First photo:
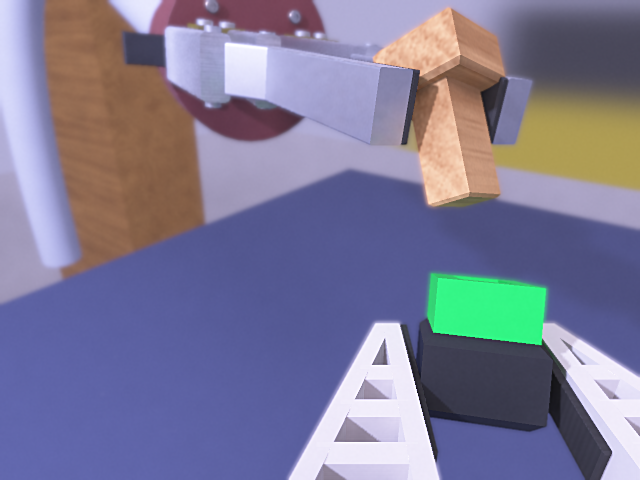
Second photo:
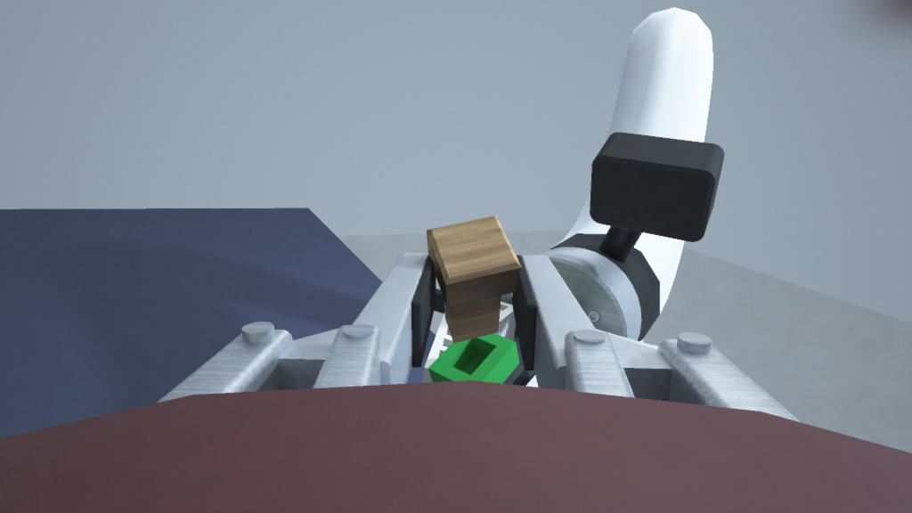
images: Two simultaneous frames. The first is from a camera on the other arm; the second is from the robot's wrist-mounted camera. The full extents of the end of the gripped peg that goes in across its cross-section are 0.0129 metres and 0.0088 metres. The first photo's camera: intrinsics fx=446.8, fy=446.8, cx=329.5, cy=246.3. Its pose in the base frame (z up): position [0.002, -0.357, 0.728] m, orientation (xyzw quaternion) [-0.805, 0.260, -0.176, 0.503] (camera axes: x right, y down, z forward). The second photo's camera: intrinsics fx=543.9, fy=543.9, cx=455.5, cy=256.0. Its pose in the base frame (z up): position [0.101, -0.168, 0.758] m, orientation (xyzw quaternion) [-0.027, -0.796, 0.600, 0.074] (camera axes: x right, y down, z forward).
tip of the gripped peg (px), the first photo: (465, 202)
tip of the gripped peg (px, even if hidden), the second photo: (471, 326)
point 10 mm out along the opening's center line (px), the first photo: (485, 227)
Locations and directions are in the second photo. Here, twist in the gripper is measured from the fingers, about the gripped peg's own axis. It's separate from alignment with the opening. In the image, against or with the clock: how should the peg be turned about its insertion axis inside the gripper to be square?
with the clock
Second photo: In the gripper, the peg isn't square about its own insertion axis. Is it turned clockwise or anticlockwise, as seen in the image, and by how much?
anticlockwise, 18°
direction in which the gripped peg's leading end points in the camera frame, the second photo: [0.01, 0.67, 0.74]
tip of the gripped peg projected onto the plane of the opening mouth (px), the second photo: (480, 361)
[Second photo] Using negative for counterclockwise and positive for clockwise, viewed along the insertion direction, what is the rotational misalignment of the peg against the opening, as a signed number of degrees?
+36°
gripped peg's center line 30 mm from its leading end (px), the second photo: (472, 254)
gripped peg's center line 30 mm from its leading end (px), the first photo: (437, 57)
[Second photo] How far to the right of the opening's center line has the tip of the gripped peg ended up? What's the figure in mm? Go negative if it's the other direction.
+2
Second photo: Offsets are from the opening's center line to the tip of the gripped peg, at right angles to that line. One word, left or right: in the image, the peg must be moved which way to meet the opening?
left
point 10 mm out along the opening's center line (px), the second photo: (466, 331)
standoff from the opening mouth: 15 mm
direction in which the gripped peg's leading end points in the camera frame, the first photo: [0.17, 0.98, -0.09]
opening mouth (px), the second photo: (472, 354)
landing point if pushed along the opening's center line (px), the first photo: (459, 277)
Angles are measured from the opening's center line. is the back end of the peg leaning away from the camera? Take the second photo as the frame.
no
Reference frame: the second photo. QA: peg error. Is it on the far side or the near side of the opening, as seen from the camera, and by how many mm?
Near side, 4 mm
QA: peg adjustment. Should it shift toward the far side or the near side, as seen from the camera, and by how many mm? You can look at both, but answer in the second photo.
Far side, 4 mm
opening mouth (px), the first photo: (480, 279)
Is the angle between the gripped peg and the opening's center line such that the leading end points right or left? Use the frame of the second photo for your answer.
left
